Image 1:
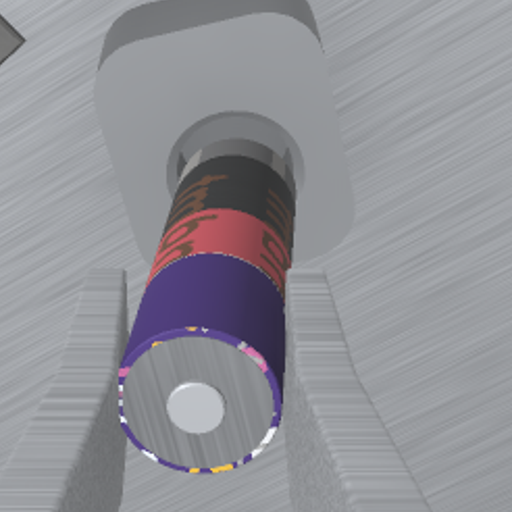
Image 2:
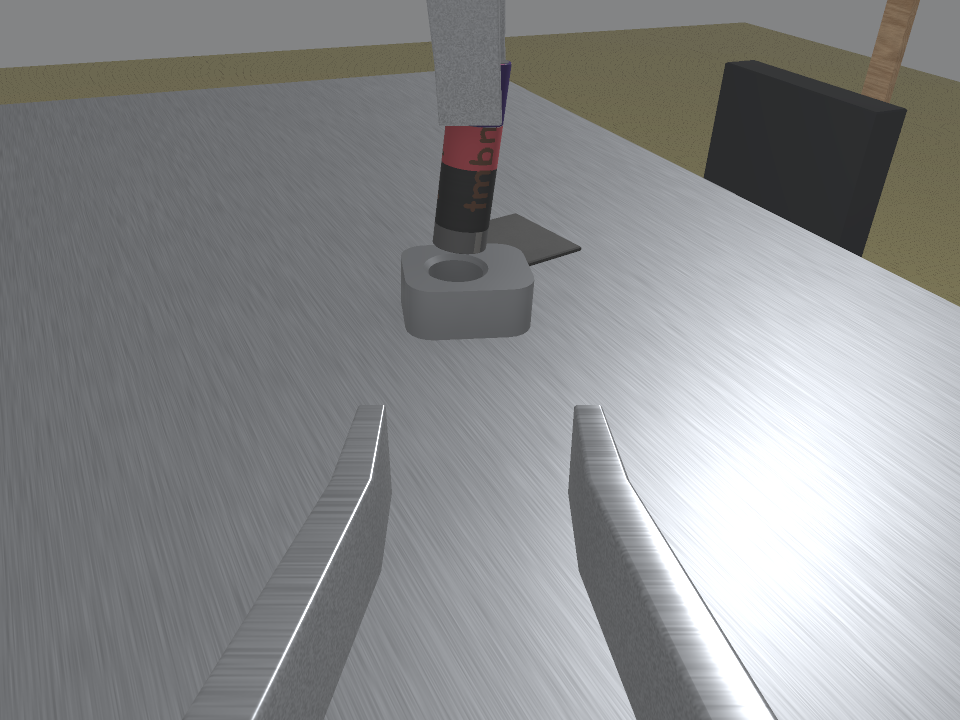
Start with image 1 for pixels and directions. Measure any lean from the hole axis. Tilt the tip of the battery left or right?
Left
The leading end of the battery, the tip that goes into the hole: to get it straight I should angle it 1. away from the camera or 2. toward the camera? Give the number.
2
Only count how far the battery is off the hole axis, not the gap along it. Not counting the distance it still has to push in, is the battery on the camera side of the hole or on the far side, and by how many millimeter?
On the camera side, 1 mm.
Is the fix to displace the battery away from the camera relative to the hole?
Yes
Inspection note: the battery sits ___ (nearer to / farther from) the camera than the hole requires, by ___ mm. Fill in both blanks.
Nearer to, 1 mm
